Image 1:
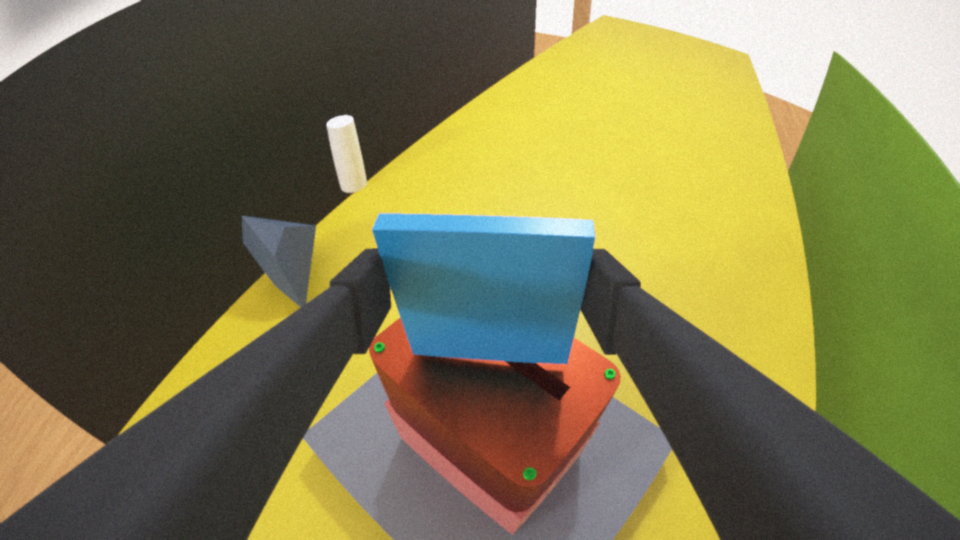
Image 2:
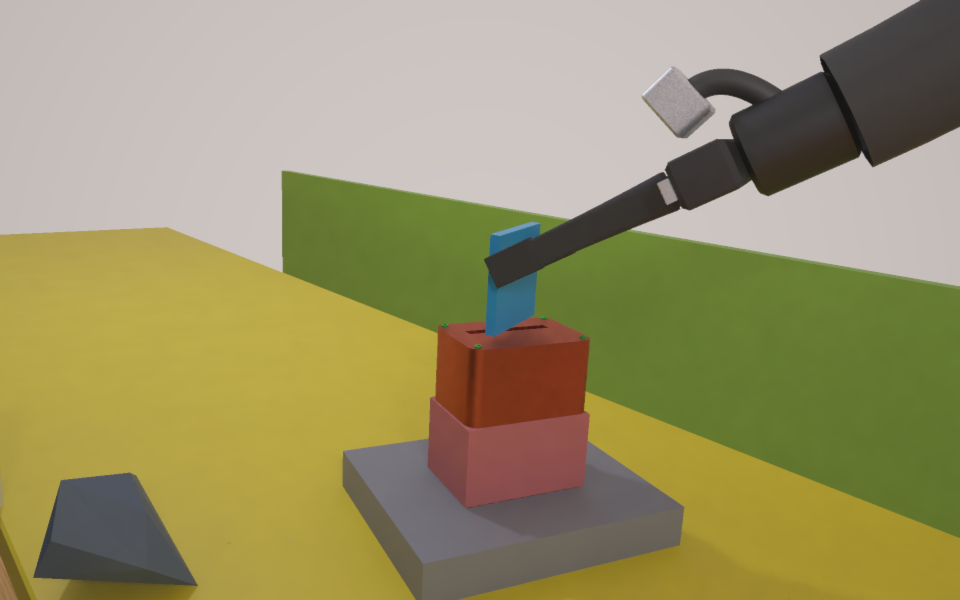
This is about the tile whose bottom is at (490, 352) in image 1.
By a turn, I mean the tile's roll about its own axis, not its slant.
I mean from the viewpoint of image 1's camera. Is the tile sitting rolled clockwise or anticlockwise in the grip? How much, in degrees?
clockwise, 5.8°
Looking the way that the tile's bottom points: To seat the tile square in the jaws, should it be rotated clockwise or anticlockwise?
anticlockwise
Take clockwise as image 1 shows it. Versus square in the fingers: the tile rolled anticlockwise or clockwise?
clockwise
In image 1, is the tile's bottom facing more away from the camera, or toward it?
away
